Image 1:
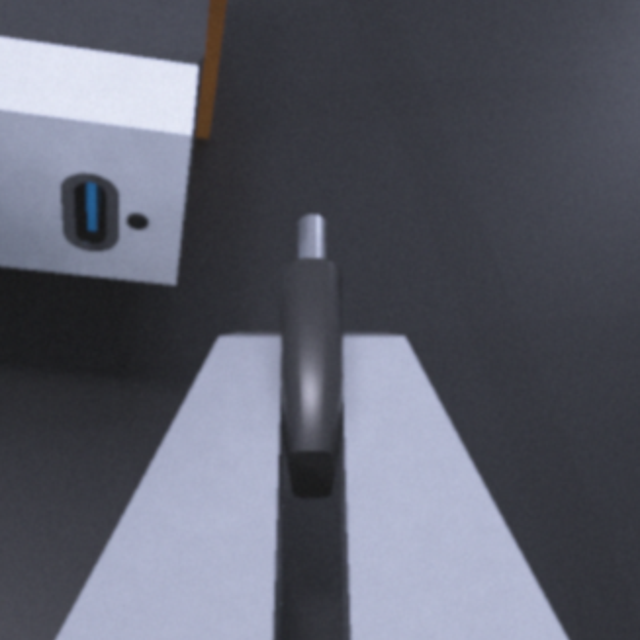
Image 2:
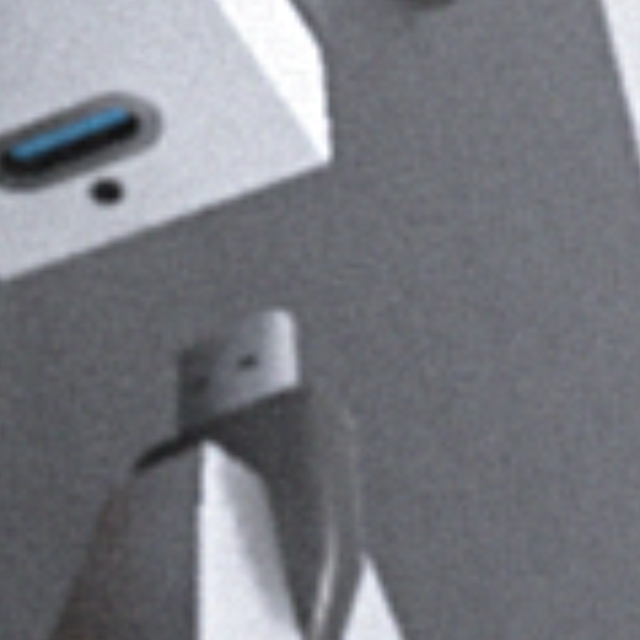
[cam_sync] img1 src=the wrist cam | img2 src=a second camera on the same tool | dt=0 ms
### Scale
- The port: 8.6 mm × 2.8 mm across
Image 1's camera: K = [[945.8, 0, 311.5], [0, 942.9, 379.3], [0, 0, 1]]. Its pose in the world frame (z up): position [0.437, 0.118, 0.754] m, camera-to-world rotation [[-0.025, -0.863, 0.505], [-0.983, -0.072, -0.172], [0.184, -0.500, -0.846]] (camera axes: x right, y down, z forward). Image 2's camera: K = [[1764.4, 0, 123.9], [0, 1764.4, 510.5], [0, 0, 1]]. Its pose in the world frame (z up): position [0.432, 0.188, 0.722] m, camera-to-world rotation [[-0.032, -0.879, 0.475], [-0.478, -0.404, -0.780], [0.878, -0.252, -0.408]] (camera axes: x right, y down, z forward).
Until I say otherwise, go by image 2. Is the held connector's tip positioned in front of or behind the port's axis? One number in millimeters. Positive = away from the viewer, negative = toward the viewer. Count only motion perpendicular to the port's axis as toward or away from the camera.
18
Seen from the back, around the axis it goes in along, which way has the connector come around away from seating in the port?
Counterclockwise
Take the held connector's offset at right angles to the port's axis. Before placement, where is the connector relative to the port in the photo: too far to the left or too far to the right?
It's too far to the right.
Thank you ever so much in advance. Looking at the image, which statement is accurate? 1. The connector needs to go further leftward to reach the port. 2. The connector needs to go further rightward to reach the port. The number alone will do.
1
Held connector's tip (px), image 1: (311, 241)
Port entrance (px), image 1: (90, 214)
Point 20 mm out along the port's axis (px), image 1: (60, 407)
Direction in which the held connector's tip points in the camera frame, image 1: [0.00, -0.86, 0.51]
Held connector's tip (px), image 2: (232, 337)
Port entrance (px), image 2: (68, 144)
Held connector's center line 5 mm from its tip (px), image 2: (236, 405)
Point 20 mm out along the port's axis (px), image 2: (70, 465)
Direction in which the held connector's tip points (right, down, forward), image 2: [-0.02, -0.87, 0.50]
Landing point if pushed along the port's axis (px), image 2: (232, 336)
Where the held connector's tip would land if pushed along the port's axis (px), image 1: (311, 240)
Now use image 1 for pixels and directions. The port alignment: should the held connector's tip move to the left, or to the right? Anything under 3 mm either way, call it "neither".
Left
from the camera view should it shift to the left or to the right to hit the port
to the left
